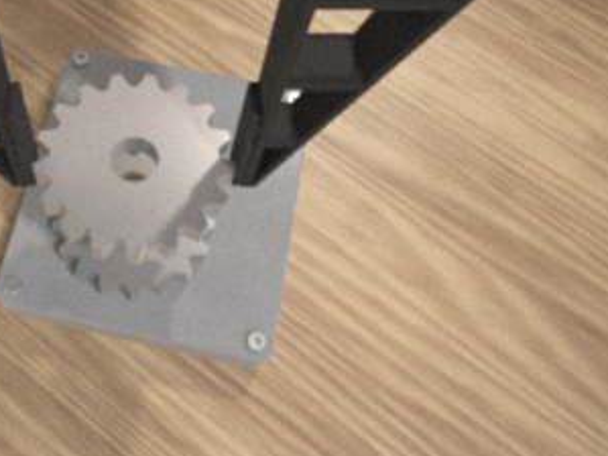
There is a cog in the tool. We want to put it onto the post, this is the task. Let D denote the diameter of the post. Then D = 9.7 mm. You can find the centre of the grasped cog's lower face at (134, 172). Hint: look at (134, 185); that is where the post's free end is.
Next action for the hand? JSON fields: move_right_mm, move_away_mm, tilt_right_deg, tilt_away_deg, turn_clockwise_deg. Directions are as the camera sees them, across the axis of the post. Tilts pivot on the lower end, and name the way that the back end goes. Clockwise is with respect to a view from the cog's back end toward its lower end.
{"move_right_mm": 0.0, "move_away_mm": 0.0, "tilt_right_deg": 0, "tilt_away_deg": 0, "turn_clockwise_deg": 0}
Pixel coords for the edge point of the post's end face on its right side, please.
(148, 186)
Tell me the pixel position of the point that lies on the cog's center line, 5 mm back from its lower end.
(134, 163)
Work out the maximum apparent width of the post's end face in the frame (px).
28
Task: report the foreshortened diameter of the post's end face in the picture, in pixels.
26
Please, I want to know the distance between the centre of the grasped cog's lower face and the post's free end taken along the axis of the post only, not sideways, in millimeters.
8
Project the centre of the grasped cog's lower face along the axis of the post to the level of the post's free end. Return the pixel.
(134, 186)
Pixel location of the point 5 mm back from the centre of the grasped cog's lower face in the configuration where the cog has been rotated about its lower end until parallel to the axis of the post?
(134, 163)
